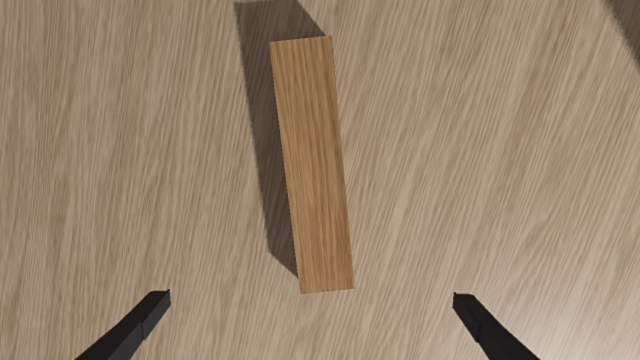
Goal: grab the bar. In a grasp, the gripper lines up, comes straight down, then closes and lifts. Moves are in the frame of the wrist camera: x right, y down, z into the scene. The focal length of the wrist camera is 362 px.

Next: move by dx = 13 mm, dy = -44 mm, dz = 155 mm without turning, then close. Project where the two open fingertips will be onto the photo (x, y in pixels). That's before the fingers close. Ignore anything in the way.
(276, 167) and (392, 169)

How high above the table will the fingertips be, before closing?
9 mm

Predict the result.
It's held firmly, and lifts cleanly.

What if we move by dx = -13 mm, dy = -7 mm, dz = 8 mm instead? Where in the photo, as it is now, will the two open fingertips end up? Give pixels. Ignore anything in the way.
(139, 268) and (403, 270)

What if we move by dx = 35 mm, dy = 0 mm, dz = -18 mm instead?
(281, 320) and (618, 323)

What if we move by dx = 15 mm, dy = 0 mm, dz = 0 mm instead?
(221, 297) and (502, 299)

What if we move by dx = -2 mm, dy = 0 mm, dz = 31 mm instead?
(199, 270) and (418, 272)

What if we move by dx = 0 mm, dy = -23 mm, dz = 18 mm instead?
(191, 214) and (434, 217)

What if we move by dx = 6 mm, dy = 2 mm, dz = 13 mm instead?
(205, 289) and (457, 291)

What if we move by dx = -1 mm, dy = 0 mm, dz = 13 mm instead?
(185, 284) and (436, 286)

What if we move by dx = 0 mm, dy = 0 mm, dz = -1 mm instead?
(168, 298) and (454, 301)
